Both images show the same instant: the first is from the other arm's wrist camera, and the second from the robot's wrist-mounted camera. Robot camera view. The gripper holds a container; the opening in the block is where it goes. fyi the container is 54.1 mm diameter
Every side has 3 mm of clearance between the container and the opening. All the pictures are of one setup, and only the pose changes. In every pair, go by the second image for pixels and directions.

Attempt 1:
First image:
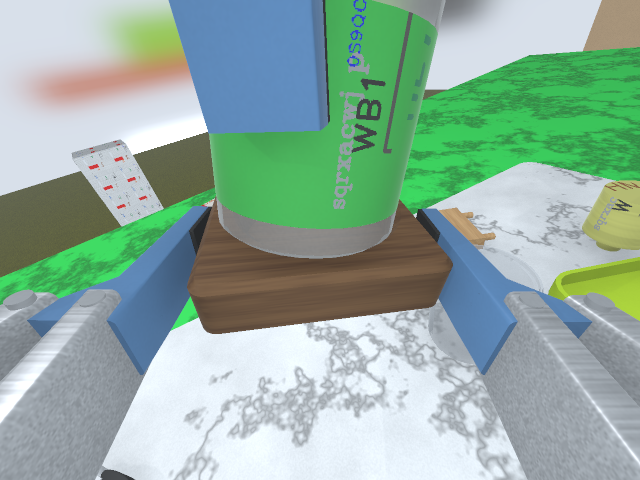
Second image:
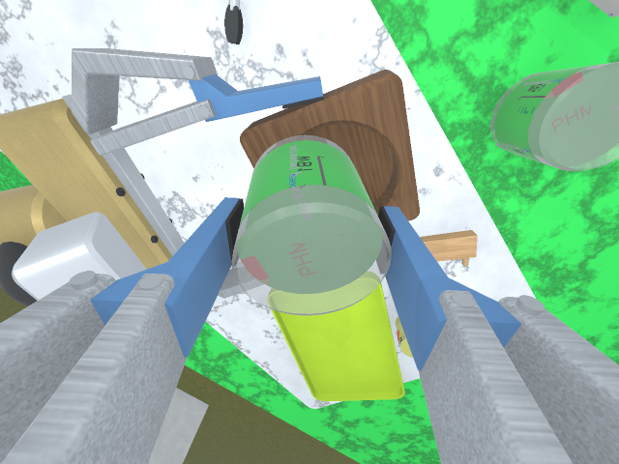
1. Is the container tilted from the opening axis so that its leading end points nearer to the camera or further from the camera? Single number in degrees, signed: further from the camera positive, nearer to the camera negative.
0
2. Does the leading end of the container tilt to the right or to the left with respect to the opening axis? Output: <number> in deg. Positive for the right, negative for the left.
-9
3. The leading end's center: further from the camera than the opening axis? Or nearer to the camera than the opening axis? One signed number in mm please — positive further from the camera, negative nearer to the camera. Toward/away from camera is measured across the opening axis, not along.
1.5
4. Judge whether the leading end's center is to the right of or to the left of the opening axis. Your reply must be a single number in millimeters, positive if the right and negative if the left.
-18.0
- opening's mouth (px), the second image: (339, 184)

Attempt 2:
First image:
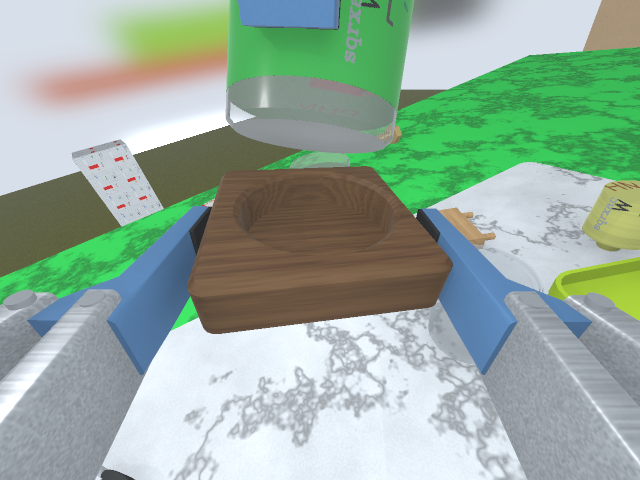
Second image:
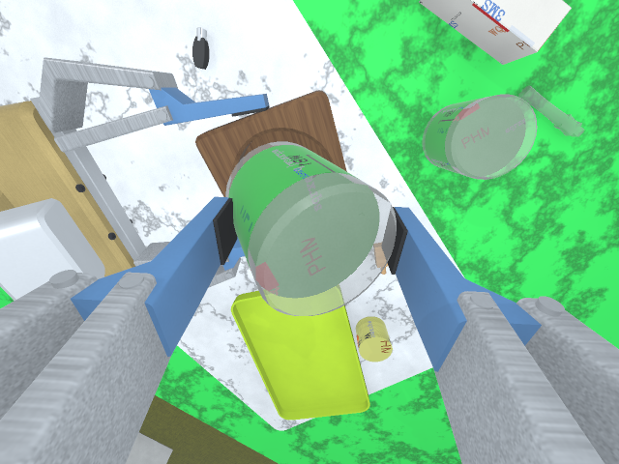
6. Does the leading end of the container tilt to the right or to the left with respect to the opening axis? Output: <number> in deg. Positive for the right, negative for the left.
-25
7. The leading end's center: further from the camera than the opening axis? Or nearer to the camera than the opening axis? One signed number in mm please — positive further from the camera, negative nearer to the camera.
-2.8
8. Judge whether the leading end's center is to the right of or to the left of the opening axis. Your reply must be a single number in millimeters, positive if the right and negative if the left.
-1.3
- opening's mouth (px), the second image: (284, 183)

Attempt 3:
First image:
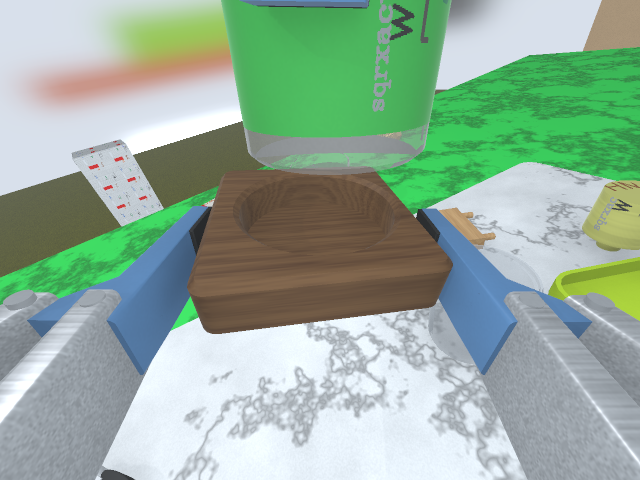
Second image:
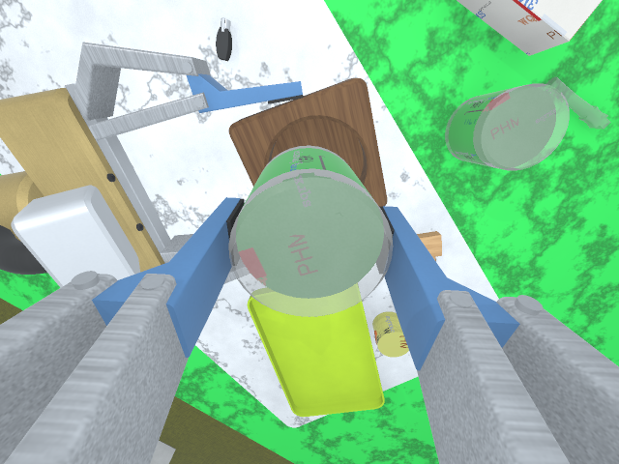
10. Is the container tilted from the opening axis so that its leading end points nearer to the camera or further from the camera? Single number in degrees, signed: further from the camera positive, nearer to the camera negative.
4
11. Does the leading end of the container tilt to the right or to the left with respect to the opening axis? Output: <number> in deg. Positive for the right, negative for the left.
-3
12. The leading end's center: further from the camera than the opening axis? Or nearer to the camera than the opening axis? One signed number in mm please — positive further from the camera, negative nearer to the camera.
6.0
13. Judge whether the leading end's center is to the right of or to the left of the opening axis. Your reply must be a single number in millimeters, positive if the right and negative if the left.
-4.7
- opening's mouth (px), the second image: (317, 173)

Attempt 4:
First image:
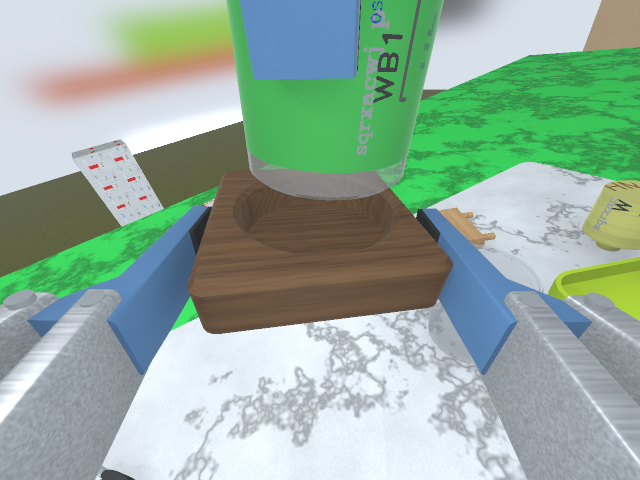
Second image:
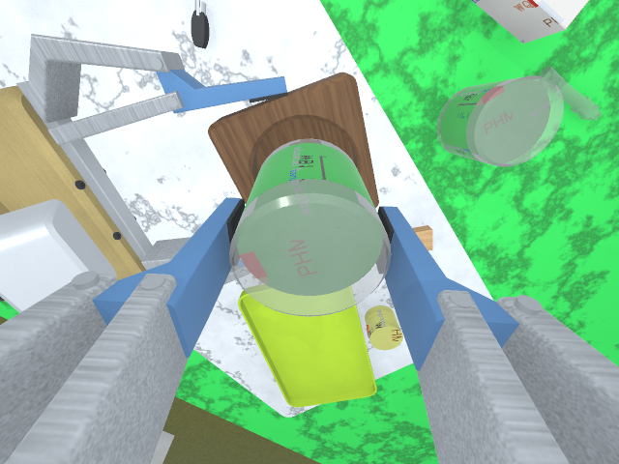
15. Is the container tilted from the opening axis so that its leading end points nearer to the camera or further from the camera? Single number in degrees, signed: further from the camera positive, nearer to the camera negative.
0
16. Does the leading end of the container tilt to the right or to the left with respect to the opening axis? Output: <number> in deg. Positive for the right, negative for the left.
0
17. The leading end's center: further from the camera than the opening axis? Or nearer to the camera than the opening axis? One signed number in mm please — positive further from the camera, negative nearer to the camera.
2.5
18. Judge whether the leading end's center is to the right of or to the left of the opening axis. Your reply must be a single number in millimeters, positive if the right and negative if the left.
1.8
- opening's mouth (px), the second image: (305, 175)

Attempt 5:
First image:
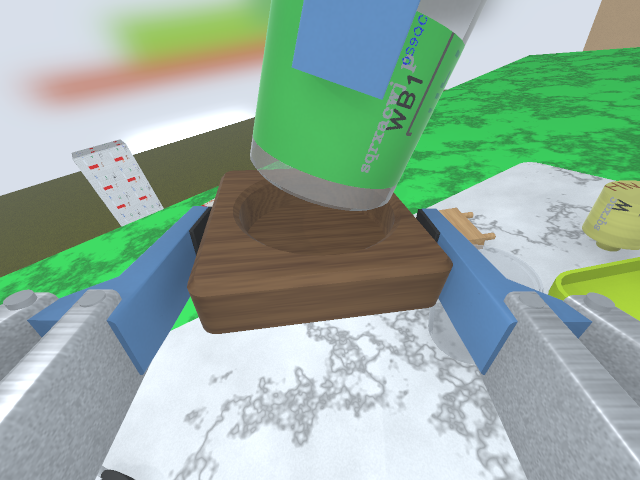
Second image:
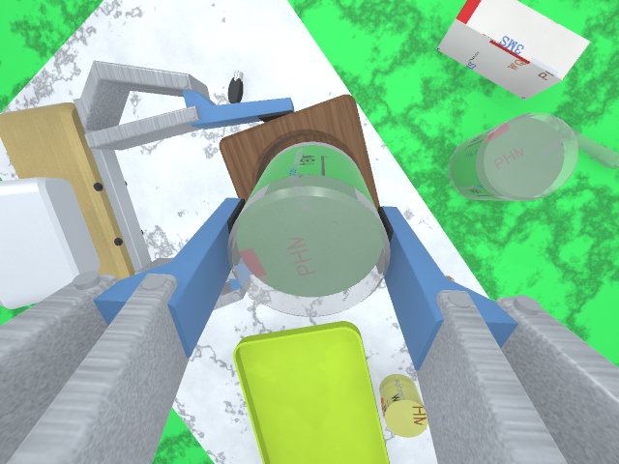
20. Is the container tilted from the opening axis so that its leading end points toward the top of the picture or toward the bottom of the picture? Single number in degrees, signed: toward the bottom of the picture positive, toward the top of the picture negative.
-14
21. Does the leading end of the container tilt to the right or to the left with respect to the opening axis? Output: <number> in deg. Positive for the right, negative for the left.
-4
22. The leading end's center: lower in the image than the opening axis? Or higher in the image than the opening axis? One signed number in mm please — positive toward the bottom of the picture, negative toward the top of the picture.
0.7
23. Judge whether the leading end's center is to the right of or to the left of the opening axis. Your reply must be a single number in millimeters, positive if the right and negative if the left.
4.3
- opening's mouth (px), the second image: (306, 189)

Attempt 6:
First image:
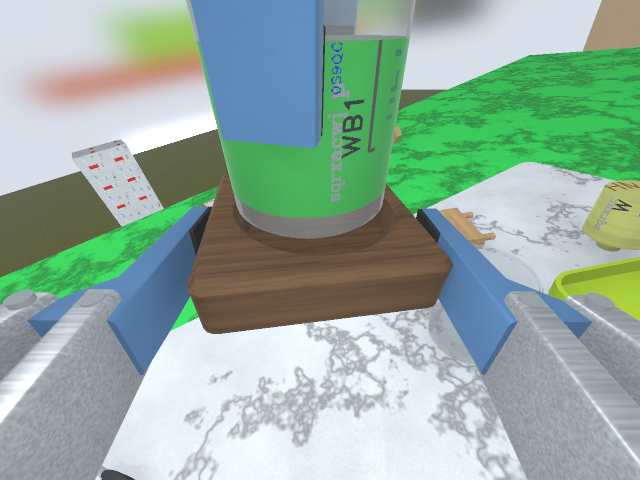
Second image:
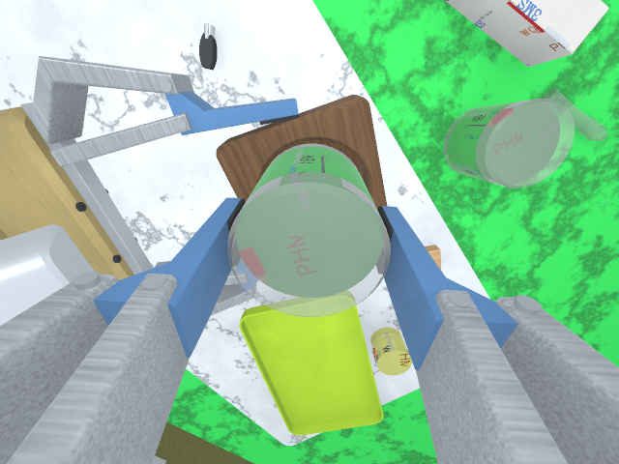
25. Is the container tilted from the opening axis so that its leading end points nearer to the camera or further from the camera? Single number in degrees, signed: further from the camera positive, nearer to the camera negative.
2
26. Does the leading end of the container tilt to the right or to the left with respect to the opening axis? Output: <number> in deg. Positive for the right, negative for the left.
2
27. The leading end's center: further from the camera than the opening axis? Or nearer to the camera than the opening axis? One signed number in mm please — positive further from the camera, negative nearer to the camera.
-2.7
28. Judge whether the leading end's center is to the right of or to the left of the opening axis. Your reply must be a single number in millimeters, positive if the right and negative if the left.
-1.4
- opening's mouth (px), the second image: (314, 197)
